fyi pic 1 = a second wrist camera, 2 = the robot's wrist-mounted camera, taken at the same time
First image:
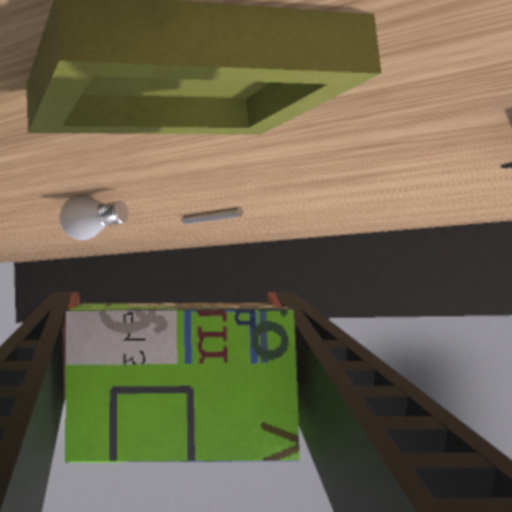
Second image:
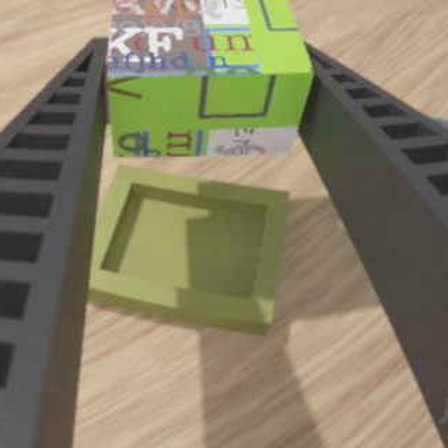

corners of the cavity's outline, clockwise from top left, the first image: (92, 76), (328, 84), (248, 128), (61, 126)
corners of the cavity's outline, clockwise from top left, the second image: (131, 182), (267, 205), (251, 299), (99, 269)
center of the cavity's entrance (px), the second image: (187, 238)
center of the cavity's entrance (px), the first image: (184, 106)
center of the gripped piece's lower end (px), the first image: (175, 305)
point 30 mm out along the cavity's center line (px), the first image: (195, 255)
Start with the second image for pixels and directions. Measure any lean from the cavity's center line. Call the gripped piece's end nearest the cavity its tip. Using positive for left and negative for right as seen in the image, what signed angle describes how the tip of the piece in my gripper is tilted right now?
3°
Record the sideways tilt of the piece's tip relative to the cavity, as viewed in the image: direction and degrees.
Left, 3°
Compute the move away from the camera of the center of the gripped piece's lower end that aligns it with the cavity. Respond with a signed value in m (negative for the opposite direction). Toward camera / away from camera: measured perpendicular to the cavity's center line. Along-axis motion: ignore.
-0.017
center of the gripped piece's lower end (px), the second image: (198, 108)
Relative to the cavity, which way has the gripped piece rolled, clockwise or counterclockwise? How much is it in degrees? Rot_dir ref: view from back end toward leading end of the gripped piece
counterclockwise, 16°
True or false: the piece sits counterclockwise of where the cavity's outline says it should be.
True.
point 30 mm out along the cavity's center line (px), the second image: (187, 183)
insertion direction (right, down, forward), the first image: [-0.06, -0.99, 0.14]
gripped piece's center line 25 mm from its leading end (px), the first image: (176, 424)
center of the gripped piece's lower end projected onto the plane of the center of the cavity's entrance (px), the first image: (163, 127)
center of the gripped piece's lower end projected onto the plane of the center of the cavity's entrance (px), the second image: (195, 192)
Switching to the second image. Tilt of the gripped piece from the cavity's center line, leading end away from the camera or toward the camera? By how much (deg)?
0°
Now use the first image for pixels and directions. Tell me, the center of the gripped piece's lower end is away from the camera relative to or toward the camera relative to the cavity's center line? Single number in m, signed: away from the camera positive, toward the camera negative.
0.017
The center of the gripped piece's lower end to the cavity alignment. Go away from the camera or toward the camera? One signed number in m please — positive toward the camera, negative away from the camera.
0.017
